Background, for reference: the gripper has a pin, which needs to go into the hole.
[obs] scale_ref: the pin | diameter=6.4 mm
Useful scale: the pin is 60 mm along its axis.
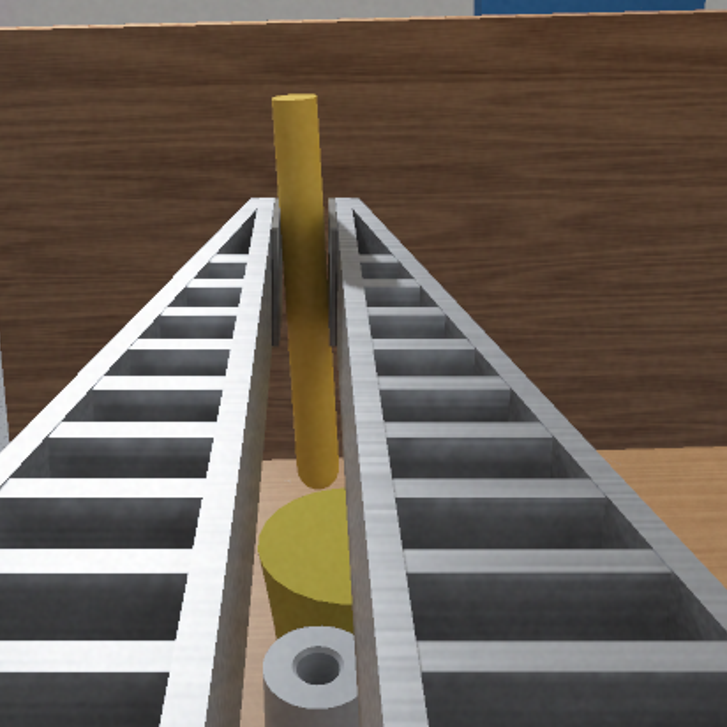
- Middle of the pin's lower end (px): (319, 486)
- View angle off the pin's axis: 60°
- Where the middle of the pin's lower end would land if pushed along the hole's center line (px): (323, 646)
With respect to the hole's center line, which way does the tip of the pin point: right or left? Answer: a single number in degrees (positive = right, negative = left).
2
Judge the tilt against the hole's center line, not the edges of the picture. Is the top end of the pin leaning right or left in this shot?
Left.
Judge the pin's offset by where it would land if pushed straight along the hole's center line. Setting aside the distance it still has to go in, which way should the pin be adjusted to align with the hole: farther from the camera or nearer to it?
Nearer
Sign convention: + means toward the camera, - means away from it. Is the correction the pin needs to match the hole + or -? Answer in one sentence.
The correction is +.
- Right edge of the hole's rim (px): (340, 664)
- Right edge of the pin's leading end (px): (328, 485)
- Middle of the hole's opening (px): (318, 665)
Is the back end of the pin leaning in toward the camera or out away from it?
away
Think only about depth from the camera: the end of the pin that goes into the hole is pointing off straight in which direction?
Toward the camera
